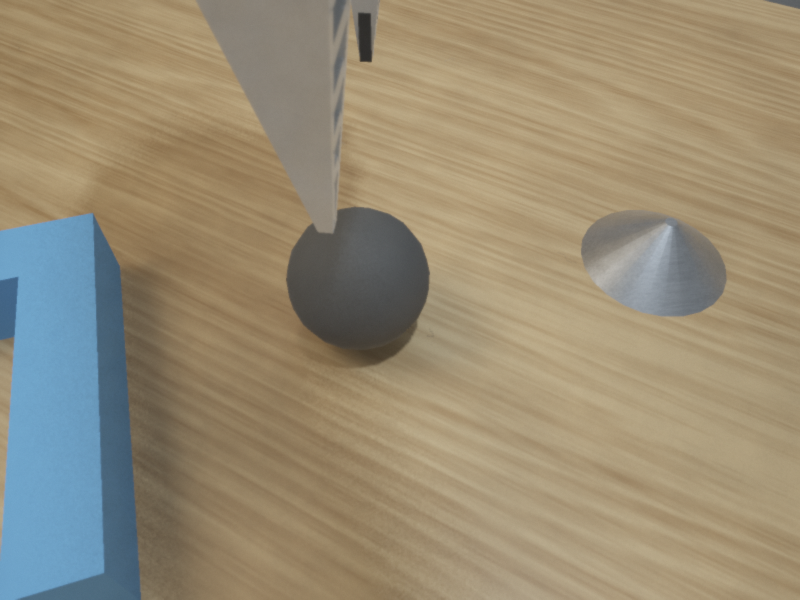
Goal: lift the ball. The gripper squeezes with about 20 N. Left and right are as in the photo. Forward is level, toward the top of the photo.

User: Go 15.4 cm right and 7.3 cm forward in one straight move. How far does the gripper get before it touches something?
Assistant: All the way
